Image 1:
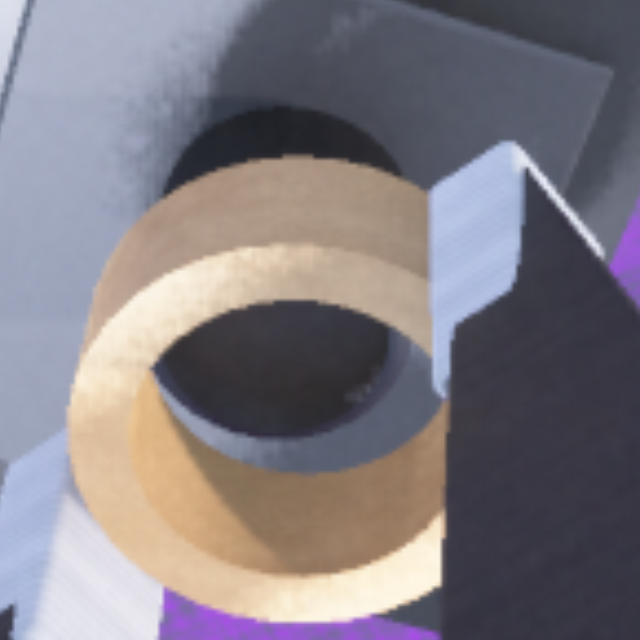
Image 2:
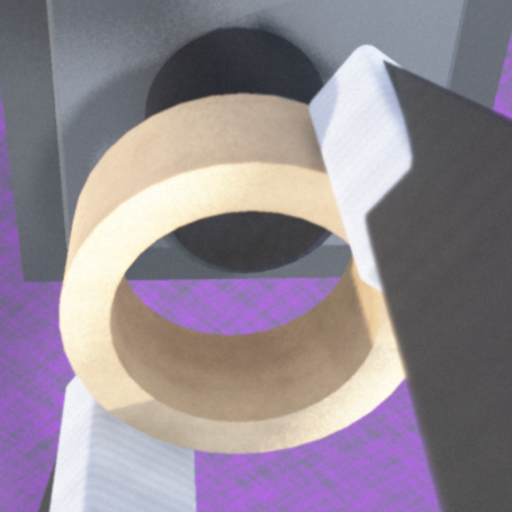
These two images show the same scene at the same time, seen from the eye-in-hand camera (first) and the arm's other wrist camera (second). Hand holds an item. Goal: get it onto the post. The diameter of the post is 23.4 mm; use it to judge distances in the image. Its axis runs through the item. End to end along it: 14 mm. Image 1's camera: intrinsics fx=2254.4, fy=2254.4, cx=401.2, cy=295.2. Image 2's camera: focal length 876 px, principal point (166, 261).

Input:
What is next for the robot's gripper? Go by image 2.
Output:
Shift the item 2.6 mm right and 2.1 mm closer to the camera. Then push it straight on.
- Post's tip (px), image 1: (273, 335)
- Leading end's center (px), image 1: (303, 345)
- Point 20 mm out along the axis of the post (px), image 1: (256, 468)
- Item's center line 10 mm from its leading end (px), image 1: (299, 414)
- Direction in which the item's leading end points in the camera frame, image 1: [0.00, -0.51, 0.86]
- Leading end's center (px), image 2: (235, 243)
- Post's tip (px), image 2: (251, 199)
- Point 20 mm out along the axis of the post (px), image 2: (274, 316)
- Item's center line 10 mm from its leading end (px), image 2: (241, 299)
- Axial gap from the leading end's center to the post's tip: 4.7 mm
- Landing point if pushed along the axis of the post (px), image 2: (231, 219)
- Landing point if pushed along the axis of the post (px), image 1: (306, 317)
